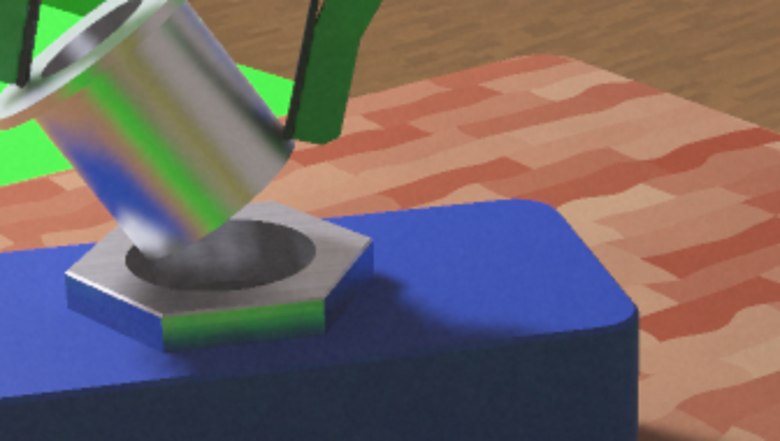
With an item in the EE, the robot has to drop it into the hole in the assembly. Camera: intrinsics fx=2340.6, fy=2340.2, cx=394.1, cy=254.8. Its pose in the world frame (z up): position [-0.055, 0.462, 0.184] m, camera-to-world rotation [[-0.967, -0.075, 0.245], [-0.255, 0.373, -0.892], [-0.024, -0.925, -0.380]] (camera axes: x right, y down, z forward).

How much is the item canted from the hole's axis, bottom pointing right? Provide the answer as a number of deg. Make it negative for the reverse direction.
34
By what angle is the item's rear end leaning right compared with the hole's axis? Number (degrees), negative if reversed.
-34
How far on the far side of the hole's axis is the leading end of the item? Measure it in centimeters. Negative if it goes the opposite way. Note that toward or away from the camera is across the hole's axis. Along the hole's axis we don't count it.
0.22
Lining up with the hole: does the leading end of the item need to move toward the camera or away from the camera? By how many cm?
0.22 cm toward
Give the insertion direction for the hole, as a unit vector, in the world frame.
[0.00, 0.00, -1.00]
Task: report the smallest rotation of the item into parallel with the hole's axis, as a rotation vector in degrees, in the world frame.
[8, -33, 0]
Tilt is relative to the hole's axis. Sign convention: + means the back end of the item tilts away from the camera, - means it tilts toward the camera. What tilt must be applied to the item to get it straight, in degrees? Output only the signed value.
-4
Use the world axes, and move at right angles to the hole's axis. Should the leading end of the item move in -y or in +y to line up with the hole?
+y
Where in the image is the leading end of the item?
(218, 196)
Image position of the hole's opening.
(220, 254)
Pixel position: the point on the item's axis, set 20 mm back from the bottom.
(141, 98)
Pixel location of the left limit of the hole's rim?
(125, 259)
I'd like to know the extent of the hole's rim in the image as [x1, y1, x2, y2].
[125, 219, 315, 291]
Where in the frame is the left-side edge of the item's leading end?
(143, 251)
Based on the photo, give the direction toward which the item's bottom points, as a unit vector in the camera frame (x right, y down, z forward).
[0.58, 0.75, 0.31]
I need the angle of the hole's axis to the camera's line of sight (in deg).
68
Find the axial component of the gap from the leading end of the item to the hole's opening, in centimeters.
0.89
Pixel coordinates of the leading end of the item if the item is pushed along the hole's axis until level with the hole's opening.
(221, 248)
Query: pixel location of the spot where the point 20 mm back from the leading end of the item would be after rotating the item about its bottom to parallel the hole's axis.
(211, 76)
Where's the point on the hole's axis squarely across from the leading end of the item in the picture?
(217, 201)
